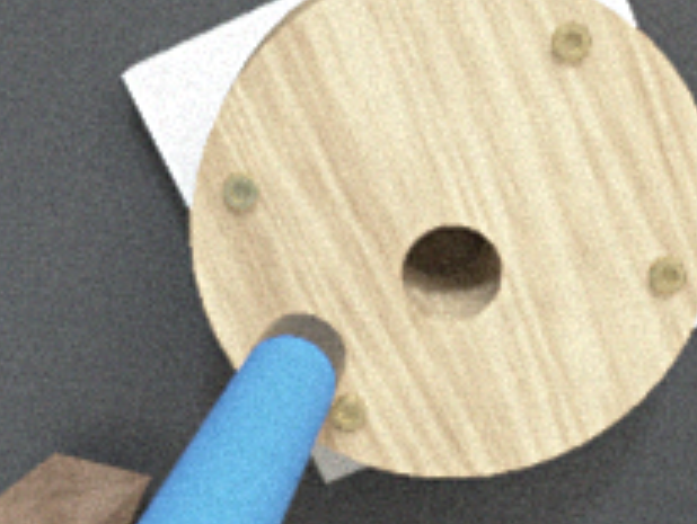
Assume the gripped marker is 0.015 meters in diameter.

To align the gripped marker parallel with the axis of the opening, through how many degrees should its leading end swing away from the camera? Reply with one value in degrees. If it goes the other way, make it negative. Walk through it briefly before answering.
Leading end at (302, 355)
50 mm back along its center line: (242, 467)
If it were straight, that would be at (294, 475)
The difference has a component of 11.4 px towards the camera
At about 7.13 px/mm, that's 11.4 / 7.13 = 1.6 mm
Its rear end leans asin(1.6 / 50) = 2° that way, so its leading end points away from the camera
Answer: -2

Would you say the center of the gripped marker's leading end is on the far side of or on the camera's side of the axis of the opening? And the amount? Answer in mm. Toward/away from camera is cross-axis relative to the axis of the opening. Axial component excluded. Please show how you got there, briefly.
Leading end at (302, 355), opening at (452, 273)
Gap along the axis ≈ 7.7 mm
Pushed straight in, it lands at (303, 340)
Its miss has a component of 52.3 px away from the camera
Scale that way ≈ 5.73 px/mm
Offset = 52.3 / 5.73 = 9.1 mm
Answer: far side, 9.1 mm

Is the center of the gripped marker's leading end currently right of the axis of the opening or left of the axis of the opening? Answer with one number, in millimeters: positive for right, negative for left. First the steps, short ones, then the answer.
Leading end at (302, 355), opening at (452, 273)
Gap along the axis ≈ 7.7 mm
Pushed straight in, it lands at (303, 340)
Its miss has a component of 154.8 px left
Scale that way ≈ 5.99 px/mm
Offset = 154.8 / 5.99 = 25.8 mm
Answer: -25.8

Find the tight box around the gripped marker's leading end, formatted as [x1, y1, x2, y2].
[263, 317, 341, 392]

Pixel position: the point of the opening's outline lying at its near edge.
(448, 224)

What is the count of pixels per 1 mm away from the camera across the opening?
5.8

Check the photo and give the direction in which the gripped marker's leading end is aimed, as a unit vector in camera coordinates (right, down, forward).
[0.13, -0.26, 0.96]

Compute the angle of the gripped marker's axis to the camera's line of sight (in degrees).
19 degrees
